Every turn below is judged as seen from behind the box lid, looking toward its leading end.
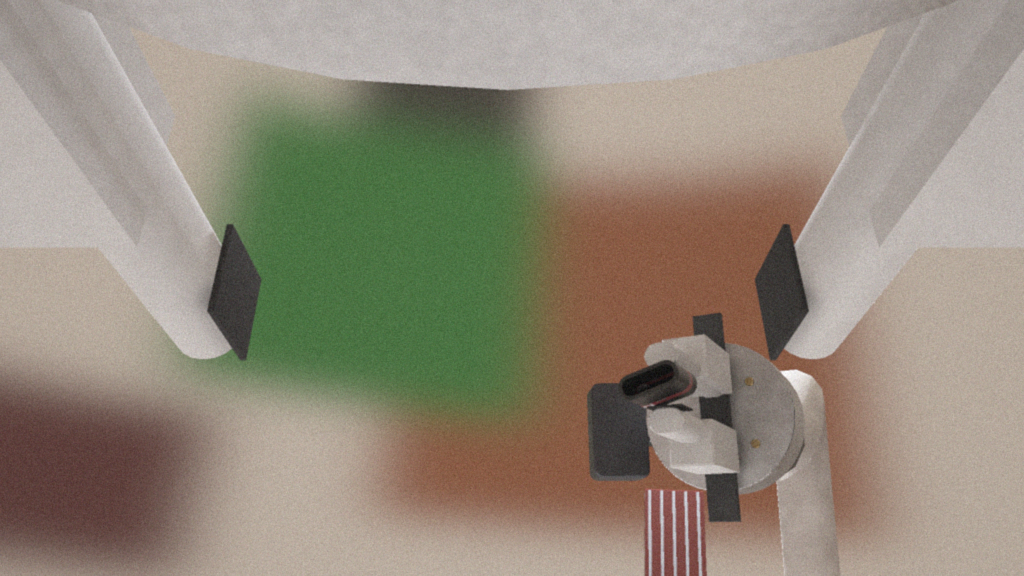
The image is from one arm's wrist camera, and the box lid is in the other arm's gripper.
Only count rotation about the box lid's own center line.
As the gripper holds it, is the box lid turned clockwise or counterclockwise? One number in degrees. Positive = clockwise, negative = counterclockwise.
16
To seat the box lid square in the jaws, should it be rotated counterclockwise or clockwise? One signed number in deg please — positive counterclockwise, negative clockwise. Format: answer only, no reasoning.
16
